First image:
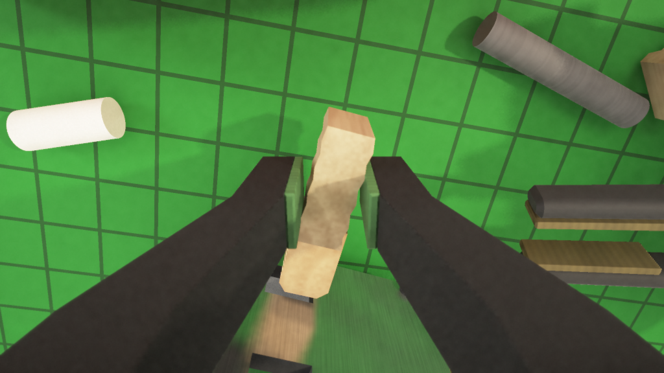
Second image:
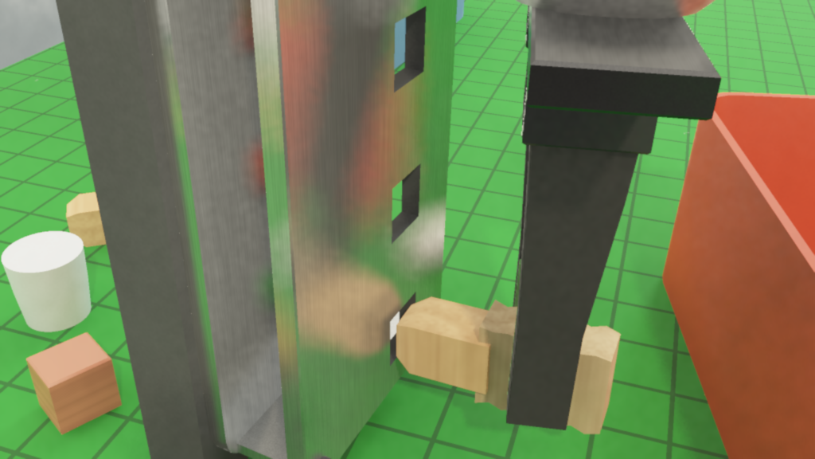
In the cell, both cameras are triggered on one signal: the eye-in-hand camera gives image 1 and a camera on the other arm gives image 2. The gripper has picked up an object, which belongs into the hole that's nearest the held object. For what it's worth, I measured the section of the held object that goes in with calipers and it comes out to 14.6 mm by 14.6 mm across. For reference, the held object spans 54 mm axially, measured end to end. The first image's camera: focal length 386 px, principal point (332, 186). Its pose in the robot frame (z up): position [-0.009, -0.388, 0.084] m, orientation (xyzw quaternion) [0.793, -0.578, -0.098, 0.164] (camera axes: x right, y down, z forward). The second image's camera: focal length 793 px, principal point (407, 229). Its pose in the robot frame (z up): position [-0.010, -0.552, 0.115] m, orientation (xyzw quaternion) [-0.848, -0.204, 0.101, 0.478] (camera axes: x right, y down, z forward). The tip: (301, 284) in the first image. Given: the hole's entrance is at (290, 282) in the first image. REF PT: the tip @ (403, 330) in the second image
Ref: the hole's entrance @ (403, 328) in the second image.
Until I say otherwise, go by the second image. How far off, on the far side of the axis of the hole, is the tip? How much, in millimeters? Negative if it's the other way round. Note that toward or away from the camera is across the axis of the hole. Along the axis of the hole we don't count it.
-4.0

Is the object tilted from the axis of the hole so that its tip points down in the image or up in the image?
Down

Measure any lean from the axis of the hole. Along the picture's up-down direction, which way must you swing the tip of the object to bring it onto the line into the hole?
Upward

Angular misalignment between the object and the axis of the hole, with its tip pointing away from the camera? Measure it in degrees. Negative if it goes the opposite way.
-1

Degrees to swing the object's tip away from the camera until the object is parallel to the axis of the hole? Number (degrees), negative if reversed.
1
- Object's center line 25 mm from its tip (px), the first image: (321, 216)
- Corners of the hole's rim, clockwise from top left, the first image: (270, 263), (313, 274), (313, 303), (264, 291)
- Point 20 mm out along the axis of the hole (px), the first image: (309, 229)
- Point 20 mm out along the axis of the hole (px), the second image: (472, 351)
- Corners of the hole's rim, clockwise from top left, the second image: (416, 291), (414, 334), (389, 366), (390, 321)
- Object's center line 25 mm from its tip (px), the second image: (495, 354)
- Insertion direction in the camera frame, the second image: [-0.90, -0.25, 0.37]
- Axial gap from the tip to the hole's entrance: 1.8 mm
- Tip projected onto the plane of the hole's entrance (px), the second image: (397, 328)
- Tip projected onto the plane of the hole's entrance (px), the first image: (300, 289)

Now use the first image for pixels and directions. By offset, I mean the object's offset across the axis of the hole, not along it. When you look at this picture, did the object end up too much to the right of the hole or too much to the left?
right

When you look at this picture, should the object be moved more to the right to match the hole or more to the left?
left
